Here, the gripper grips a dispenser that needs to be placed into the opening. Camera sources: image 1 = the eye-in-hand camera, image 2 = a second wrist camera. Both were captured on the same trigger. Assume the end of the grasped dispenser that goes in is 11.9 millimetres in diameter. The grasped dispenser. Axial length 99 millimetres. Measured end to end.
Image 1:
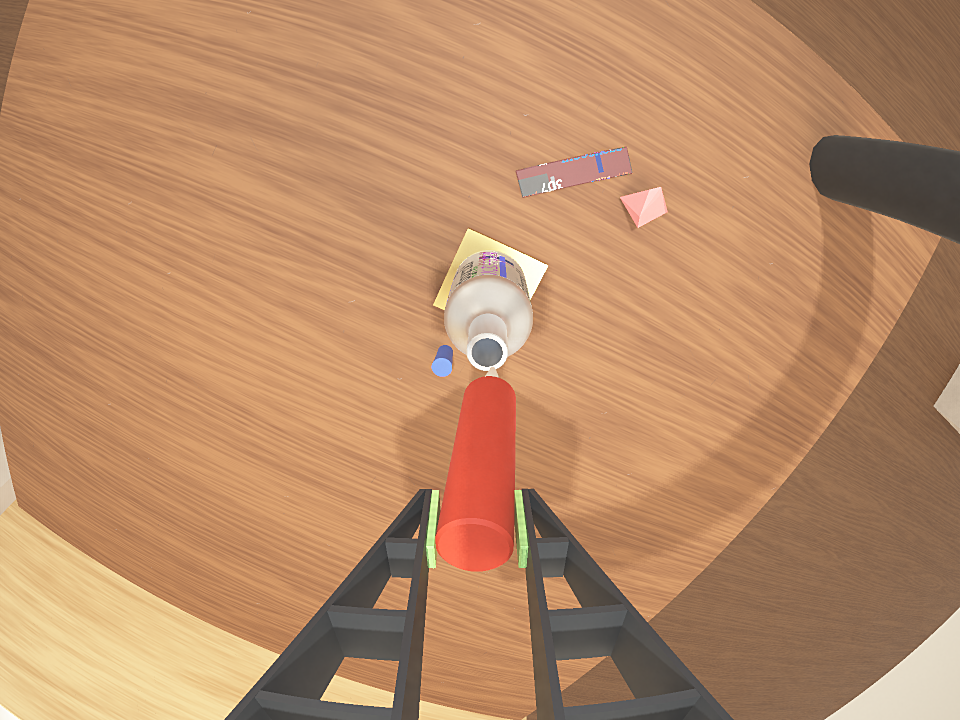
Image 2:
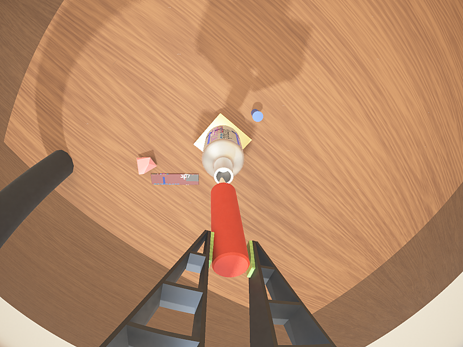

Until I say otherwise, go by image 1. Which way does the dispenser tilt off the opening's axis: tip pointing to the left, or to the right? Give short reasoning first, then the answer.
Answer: Tip at x=492, y=369
50 mm back along its center line: x=485, y=437
If it were straight, that would be at x=491, y=437
The difference has a component of 6.2 px to the left
At about 3.11 px/mm, that's 6.2 / 3.11 = 2.0 mm
Its rear end leans asin(2.0 / 50) = 2° that way, so its tip points to the right
So: Right
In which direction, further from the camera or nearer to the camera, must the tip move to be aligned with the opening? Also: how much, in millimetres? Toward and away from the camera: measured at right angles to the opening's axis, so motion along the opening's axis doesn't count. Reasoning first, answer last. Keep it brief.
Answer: Image 1: tip at x=492, y=369, opening at x=487, y=352
Image 2: tip at x=221, y=178, opening at x=223, y=176
Let g be the gap along the axis, d the offset away from image 1's camera, and s the offset to the right in image 1
s ≈ 2.5 mm
In image 1 it looks 6.8 mm out along the axis: 0.41 g + 0.91 d - 0.01 s = 6.8
In image 2 it looks 1.8 mm out along the axis: 0.44 g - 0.85 d - 0.28 s = 1.8
Solving: g = 10.8 mm, d = 2.6 mm
So: 2.6 mm nearer
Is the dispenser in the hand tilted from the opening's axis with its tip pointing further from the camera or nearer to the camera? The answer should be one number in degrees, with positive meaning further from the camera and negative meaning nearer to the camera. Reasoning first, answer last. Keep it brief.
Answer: If it were straight, the dispenser would be seen about 26° from end-on
It's seen about 26° from end-on
Its rear end leans 26 - 26 = 0°
So: 0
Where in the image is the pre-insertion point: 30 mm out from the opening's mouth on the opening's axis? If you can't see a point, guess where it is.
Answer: x=485, y=385
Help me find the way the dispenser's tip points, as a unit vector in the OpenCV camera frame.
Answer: [0.07, -0.42, 0.90]
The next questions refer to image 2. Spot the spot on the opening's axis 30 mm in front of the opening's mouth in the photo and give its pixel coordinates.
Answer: x=224, y=193
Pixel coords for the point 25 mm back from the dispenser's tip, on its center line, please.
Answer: x=223, y=193
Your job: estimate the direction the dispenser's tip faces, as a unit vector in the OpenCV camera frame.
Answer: [-0.08, -0.43, 0.90]
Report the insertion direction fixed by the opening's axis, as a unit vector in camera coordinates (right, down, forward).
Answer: [-0.04, -0.43, 0.90]
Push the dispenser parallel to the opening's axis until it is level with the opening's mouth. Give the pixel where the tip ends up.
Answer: x=221, y=173
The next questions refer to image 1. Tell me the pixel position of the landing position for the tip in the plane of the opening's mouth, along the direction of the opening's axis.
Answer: x=492, y=358
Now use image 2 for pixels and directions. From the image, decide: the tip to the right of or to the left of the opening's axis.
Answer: Left
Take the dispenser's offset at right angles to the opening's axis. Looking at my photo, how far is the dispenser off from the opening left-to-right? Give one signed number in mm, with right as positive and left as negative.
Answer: -1.6 mm
